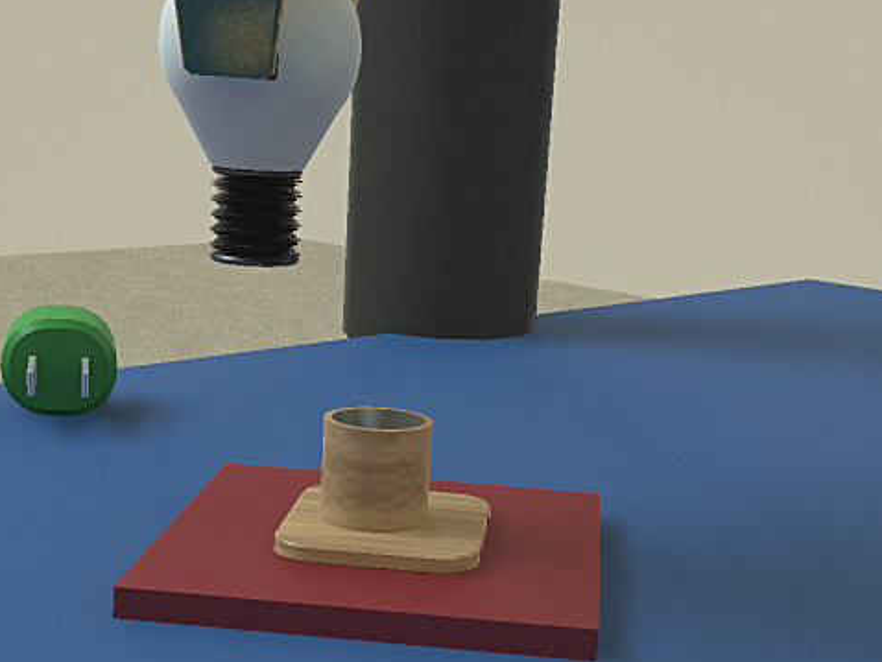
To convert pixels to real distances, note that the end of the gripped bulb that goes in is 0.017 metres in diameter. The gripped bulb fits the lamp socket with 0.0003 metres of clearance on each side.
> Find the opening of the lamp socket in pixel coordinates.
[378, 418]
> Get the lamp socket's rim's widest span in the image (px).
95 px
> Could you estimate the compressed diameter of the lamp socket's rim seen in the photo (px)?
20 px
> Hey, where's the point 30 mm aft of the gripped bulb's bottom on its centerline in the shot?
[259, 92]
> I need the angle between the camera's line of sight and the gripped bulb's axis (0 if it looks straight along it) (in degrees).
82.6°
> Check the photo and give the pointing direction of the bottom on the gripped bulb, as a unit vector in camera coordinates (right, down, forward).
[-0.06, 0.95, 0.29]
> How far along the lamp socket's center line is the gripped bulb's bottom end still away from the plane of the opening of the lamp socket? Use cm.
2.67 cm
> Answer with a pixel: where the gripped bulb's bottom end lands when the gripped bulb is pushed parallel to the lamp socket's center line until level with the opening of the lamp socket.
[250, 403]
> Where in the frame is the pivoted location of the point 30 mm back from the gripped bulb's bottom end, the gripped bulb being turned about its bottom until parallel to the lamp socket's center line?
[259, 92]
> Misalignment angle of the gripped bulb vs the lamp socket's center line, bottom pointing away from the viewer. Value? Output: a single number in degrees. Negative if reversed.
0.0
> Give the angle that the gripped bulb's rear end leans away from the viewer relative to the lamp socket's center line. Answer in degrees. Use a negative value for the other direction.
0.0
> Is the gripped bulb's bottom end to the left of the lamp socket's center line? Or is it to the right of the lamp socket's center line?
left
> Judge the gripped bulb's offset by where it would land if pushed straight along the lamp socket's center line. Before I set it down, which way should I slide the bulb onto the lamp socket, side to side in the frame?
Right
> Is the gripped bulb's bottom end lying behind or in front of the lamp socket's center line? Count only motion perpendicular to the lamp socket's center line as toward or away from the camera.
behind
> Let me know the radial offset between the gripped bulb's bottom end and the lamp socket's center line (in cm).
2.53 cm
